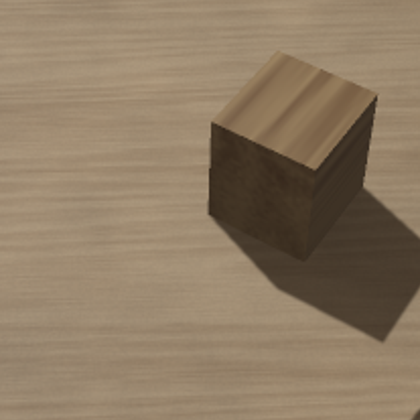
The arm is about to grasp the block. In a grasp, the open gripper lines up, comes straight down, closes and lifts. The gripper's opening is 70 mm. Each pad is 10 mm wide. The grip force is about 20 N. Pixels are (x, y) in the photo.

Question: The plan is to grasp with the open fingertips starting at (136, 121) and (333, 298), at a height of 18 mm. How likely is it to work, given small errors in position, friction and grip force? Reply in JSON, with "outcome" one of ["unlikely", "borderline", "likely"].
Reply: {"outcome": "unlikely"}
